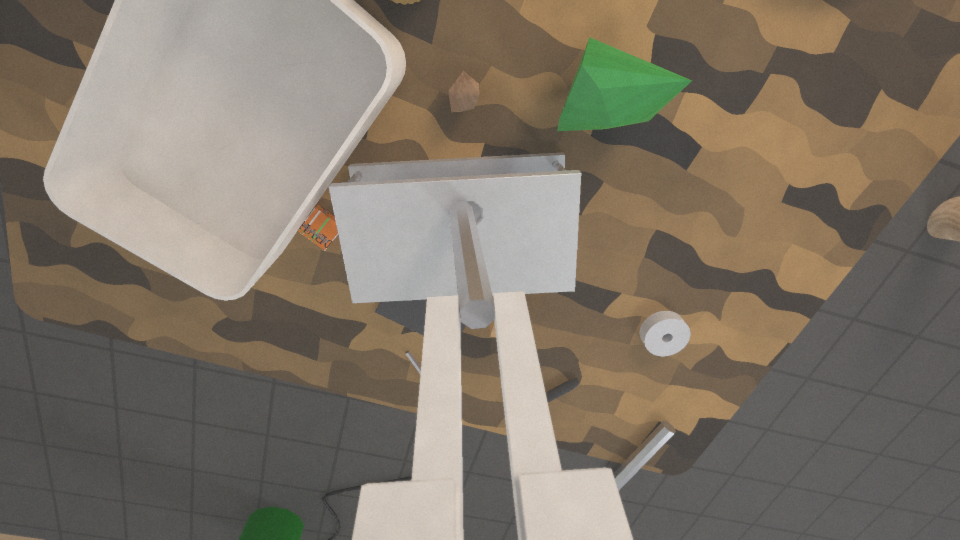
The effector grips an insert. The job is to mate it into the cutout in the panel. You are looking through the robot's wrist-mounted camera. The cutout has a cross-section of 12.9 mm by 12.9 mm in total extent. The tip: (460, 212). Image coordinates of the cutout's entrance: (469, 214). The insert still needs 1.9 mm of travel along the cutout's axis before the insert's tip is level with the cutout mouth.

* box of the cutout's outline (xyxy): [457, 202, 481, 225]
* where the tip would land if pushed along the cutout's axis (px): (460, 211)
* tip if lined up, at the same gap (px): (469, 215)

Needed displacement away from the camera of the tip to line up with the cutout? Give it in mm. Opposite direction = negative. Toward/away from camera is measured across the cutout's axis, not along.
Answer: 1.6

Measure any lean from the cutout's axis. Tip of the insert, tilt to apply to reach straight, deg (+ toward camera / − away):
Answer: -3.8°

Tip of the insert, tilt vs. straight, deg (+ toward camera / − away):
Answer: 3.8°

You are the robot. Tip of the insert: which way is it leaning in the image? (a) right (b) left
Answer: b
